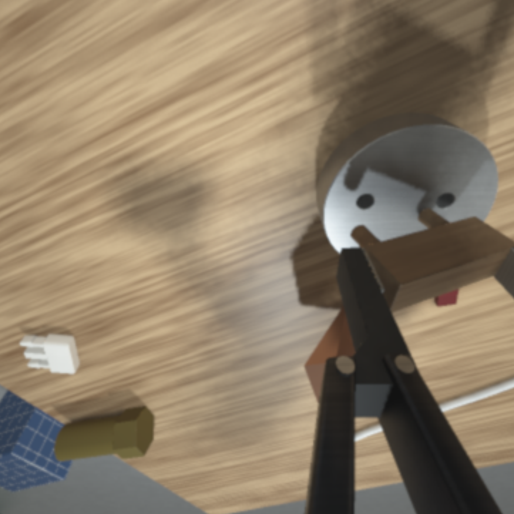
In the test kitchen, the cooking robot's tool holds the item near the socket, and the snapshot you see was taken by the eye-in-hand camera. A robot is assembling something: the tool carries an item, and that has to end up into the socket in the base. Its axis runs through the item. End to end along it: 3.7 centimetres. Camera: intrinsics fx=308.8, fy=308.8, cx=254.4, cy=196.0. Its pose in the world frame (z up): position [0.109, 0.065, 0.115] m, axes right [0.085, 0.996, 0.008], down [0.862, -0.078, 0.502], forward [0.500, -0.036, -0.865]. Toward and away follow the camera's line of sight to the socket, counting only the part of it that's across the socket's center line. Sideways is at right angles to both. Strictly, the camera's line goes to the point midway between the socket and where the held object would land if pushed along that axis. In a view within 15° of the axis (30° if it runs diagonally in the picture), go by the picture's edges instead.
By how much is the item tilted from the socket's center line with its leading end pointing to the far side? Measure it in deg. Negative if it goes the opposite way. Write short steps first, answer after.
If it were straight, the item would be seen about 42° from end-on
It's seen about 58° from end-on
Its tail end leans 58 - 42 = 16° to the far side, so its leading end points to the near side
So: -16
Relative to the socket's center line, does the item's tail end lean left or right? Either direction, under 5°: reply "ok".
right
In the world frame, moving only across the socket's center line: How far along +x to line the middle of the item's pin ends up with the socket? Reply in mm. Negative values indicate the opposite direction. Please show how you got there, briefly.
Move right ≈ 10.8 mm, along [-0.59, 0.81, 0.00]
Move to the far side ≈ 0.3 mm, along [0.81, 0.59, 0.00]
x: 10.8 × -0.59 + 0.3 × 0.81 = -6.1 mm
So: -6.1
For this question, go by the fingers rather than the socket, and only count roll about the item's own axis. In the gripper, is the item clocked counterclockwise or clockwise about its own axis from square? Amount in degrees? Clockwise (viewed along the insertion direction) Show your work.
Across its leading end, its midline runs from (389, 228) to (394, 215)
Square in the fingers, that would run from (389, 228) to (393, 215)
So it's rolled about 1° clockwise
So: clockwise, 1°
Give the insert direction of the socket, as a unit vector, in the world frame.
[0.00, 0.00, -1.00]
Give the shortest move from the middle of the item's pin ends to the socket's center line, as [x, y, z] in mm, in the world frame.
[-6.1, 8.9, 0.0]
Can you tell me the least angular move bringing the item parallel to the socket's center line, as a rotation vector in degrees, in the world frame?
[19, -5, 0]
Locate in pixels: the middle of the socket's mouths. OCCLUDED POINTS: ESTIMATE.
(405, 201)
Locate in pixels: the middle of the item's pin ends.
(391, 222)
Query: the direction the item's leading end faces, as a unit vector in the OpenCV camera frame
[-0.34, -0.52, 0.78]
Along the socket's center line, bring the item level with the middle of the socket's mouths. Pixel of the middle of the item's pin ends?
(385, 213)
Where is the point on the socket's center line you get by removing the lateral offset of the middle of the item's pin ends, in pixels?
(412, 210)
